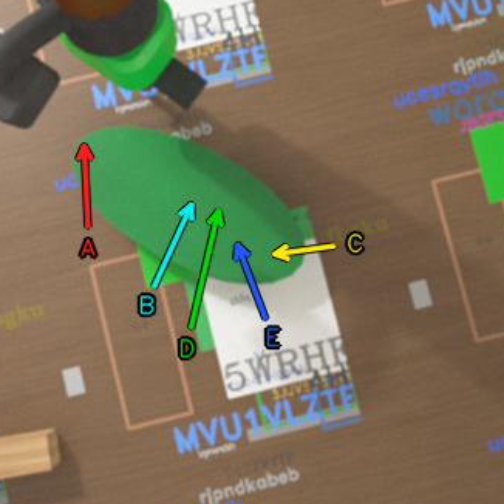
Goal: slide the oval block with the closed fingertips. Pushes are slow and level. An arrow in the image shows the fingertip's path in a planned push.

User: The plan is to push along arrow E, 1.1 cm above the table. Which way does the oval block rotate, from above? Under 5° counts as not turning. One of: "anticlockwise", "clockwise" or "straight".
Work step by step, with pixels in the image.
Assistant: The push goes from [265, 318] to [237, 245].
In the image, it goes mostly up.
The center of mass is at [189, 207].
The push's line passes right of the center of mass.
Pushing up, right of the center of mass, turns it counterclockwise.
Answer: anticlockwise
